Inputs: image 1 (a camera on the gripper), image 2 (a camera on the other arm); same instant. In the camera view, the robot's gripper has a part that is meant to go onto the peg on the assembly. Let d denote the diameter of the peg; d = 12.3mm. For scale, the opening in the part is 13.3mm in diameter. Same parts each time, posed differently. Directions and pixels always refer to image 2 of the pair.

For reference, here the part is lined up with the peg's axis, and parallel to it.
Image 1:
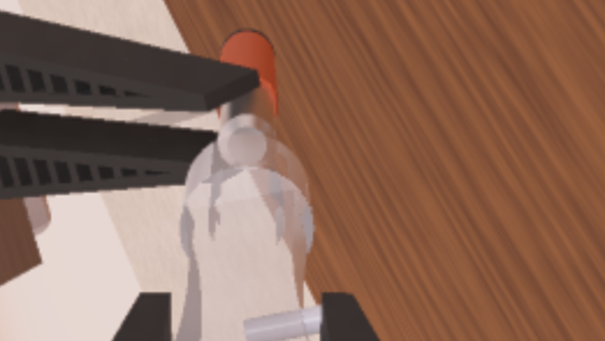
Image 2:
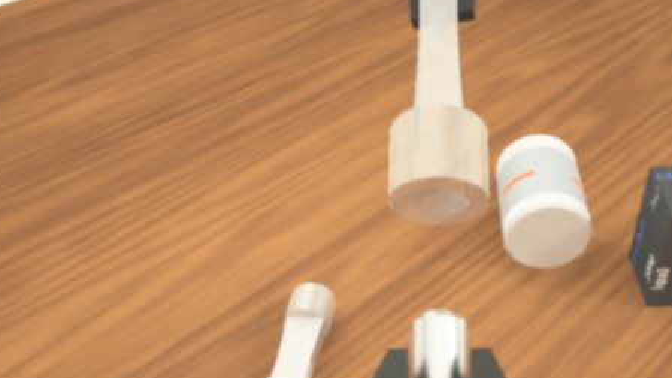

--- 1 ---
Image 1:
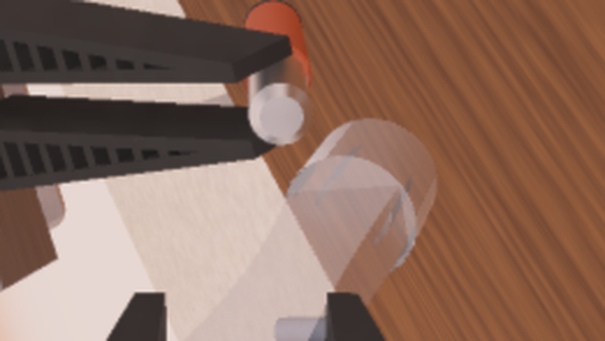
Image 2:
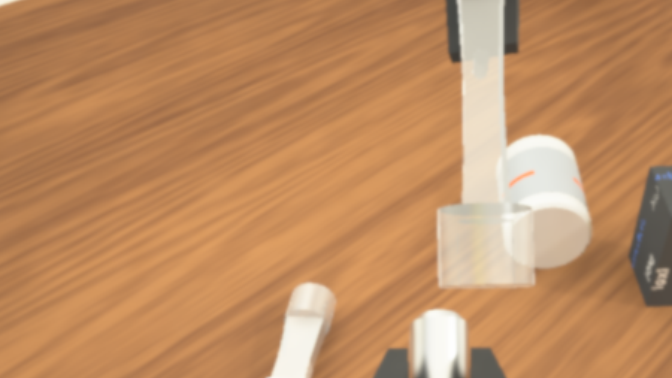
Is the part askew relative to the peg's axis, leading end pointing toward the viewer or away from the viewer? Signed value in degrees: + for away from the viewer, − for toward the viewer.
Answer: 20
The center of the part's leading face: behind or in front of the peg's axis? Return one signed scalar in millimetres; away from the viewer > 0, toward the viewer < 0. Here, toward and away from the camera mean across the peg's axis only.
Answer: 14.9
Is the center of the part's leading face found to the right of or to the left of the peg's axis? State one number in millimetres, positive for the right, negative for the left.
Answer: 10.7
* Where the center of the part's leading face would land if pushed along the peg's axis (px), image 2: (488, 337)

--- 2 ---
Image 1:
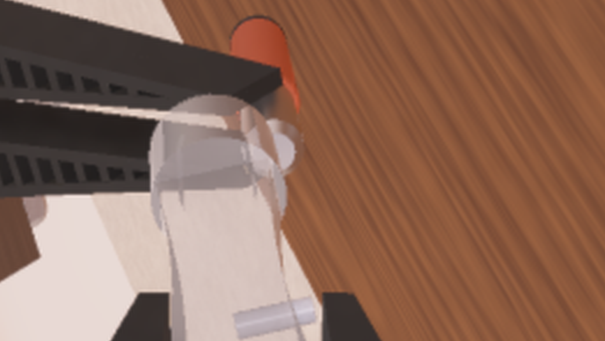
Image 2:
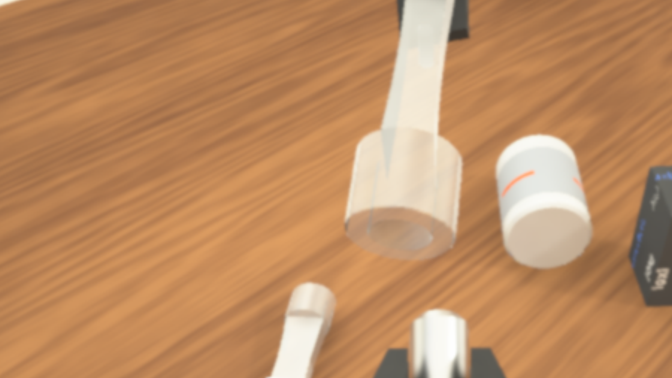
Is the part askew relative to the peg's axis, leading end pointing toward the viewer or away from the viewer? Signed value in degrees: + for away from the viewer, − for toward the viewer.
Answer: -2
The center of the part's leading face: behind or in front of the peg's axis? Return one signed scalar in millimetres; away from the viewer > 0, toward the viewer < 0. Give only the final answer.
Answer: -10.3
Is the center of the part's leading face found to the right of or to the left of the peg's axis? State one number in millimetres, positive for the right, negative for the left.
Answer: -8.3
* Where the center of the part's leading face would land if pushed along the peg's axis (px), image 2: (398, 299)

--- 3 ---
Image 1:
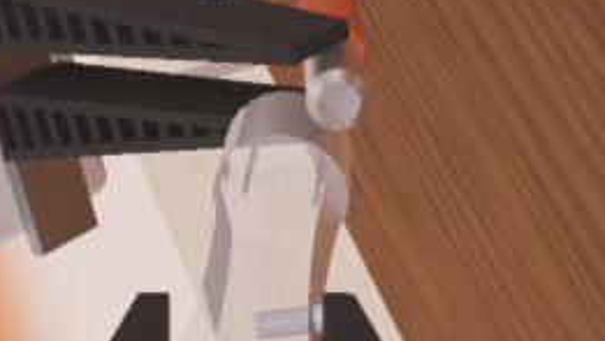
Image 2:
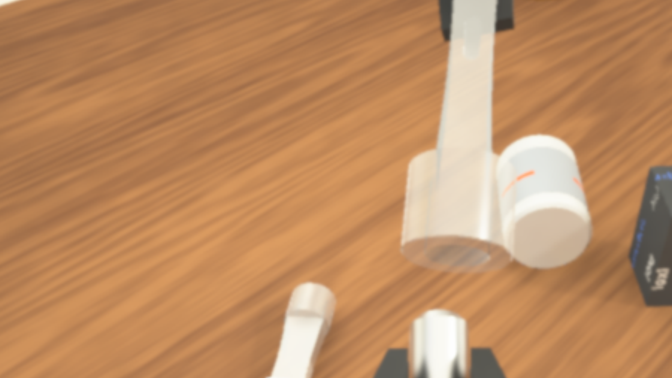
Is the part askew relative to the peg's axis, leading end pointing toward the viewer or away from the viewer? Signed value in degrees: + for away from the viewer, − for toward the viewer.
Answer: 5
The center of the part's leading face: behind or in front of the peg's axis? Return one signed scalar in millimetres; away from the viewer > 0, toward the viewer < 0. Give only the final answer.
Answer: -10.3
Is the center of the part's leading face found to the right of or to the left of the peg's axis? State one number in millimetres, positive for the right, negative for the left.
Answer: 3.7
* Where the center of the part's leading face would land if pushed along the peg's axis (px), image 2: (457, 299)
